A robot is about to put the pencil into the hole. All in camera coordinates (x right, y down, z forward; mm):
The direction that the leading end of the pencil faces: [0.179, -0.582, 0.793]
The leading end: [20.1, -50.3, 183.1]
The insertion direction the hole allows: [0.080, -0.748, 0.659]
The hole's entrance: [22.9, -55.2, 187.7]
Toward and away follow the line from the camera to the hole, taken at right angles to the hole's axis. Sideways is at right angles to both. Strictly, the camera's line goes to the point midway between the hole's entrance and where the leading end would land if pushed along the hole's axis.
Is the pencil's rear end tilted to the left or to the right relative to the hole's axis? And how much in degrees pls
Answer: 5 degrees left
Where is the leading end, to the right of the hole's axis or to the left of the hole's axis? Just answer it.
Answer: Left
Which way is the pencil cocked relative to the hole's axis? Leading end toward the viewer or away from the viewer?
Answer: Away
